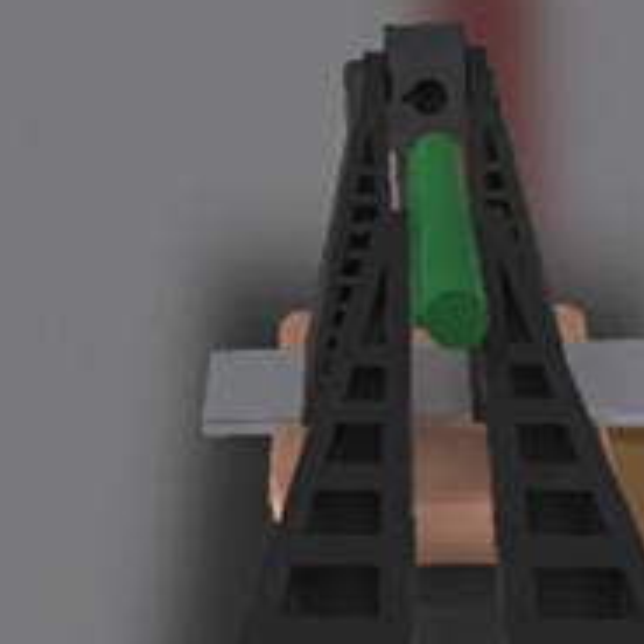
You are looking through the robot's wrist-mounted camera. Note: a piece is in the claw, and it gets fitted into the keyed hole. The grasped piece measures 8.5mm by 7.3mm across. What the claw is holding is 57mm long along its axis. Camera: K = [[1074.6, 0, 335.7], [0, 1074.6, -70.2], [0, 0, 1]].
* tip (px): (436, 154)
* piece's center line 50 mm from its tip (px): (452, 290)
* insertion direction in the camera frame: [0.04, -0.23, 0.97]
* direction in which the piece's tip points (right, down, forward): [0.05, -0.12, 0.99]
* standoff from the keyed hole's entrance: 25 mm
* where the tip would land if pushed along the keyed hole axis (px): (429, 98)
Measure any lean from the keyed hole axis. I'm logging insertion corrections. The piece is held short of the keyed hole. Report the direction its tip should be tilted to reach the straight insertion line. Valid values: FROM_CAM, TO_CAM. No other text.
TO_CAM
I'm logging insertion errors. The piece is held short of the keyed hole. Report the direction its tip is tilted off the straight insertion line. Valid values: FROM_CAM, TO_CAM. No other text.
FROM_CAM
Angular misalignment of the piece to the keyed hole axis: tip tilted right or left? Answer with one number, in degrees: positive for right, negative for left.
0.0
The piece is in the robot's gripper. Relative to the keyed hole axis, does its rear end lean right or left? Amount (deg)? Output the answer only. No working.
0.0 deg
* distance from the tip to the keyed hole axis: 0 mm
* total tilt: 6.5 deg
